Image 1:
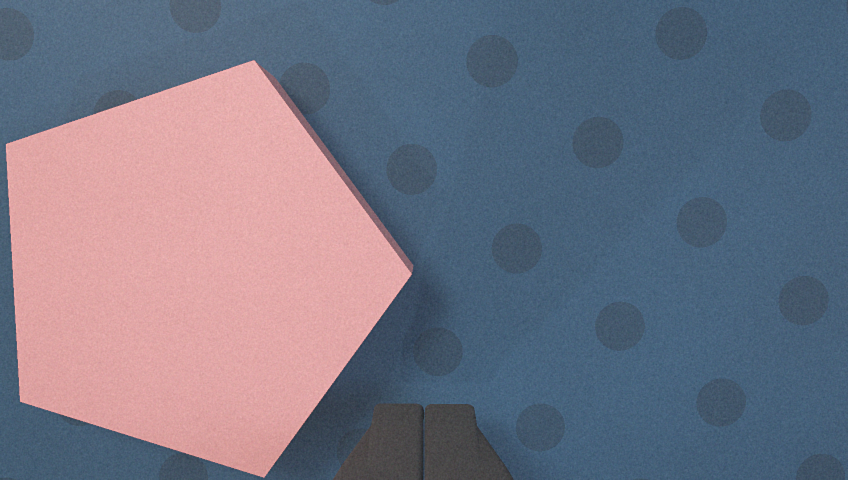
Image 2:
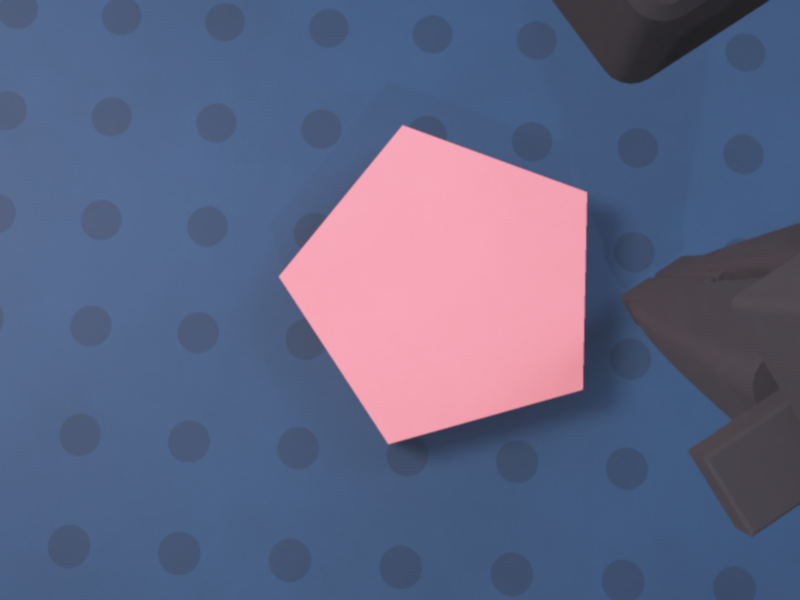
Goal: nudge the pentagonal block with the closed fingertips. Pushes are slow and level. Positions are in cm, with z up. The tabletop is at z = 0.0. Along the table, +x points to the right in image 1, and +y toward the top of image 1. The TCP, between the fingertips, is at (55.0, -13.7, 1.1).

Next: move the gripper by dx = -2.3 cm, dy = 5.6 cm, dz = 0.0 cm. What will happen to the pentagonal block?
It slides, and turns counterclockwise by about 40° (seen from above).

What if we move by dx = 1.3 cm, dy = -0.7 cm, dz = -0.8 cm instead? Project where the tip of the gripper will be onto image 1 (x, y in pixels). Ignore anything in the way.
(483, 438)

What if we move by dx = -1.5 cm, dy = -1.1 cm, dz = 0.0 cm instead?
(355, 472)

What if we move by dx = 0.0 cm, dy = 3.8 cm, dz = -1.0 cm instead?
(424, 240)

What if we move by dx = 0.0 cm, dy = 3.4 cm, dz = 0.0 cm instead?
(424, 264)
